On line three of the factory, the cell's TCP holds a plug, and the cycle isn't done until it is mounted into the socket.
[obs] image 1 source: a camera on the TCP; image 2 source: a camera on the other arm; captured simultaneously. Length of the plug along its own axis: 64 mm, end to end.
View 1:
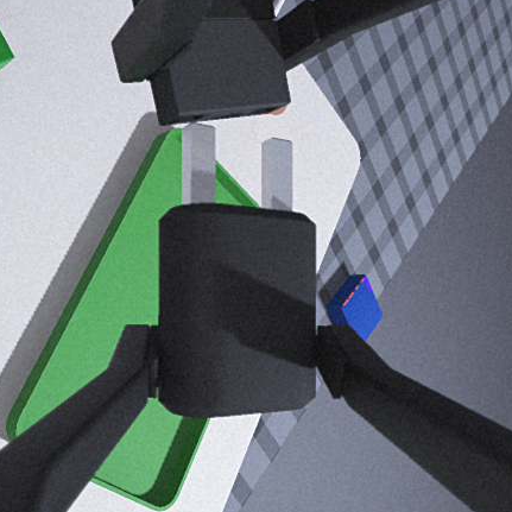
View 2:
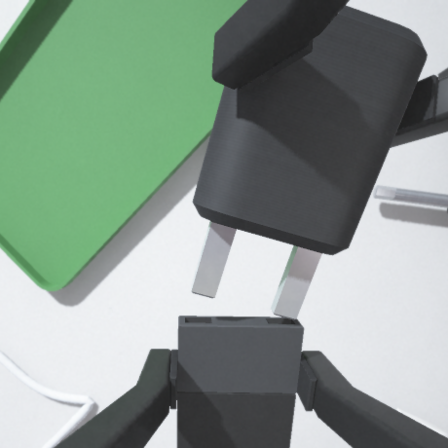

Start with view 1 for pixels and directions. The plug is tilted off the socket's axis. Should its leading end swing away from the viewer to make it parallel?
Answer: No

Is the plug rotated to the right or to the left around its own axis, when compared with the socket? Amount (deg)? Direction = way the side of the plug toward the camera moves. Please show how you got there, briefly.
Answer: Across its leading end, its midline runs from (186, 123) to (287, 142)
Matched to the socket, that would run from (187, 123) to (286, 142)
So it's rolled about 2° to the left
Answer: 2 deg left

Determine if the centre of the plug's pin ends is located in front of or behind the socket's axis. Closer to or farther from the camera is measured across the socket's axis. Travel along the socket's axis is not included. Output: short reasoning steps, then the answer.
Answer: View 1: leading end at (239, 133), socket at (227, 114)
View 2: leading end at (242, 305), socket at (239, 320)
Let g be the gap along the axis, d the offset away from view 1's camera, and s the offset to the right in view 1
s ≈ 1.8 mm
In view 1 it looks 4.7 mm out along the axis: 0.98 g + 0.18 d = 4.7
In view 2 it looks 0.6 mm across the axis (right is positive): -0.73 d - 0.68 s = 0.6
Solving: g = 5.3 mm, d = -2.5 mm
Answer: In front

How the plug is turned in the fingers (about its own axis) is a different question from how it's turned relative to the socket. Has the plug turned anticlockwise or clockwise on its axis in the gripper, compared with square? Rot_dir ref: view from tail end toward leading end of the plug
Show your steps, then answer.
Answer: Across its leading end, its midline runs from (186, 123) to (287, 142)
Square in the fingers, that would run from (178, 133) to (300, 133)
So it's rolled about 28° clockwise
Answer: Clockwise

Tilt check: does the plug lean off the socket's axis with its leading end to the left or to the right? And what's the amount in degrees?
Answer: 11 deg right

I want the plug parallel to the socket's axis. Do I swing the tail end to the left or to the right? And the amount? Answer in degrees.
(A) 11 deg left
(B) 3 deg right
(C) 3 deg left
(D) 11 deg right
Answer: D

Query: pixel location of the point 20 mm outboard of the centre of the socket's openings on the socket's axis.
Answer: (244, 199)

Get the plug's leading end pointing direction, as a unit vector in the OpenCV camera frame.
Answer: [0.00, -1.00, -0.01]

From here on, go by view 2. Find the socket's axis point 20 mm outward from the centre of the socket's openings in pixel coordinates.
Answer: (244, 245)

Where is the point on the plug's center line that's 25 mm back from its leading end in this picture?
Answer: (276, 207)

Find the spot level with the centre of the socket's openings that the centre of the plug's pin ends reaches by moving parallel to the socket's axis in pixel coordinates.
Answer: (241, 324)

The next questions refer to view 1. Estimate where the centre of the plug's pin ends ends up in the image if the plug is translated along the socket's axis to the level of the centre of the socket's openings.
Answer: (234, 110)
